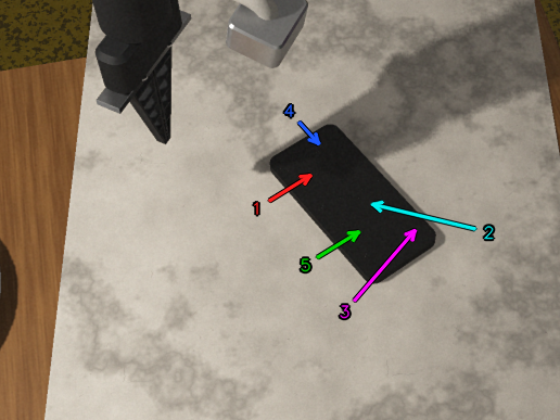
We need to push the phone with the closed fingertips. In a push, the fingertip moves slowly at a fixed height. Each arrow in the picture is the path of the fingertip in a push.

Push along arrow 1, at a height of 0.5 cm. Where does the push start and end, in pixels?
From (270, 200) to (310, 175)

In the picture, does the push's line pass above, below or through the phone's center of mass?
Above it

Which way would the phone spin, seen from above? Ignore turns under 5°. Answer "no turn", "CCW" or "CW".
CW
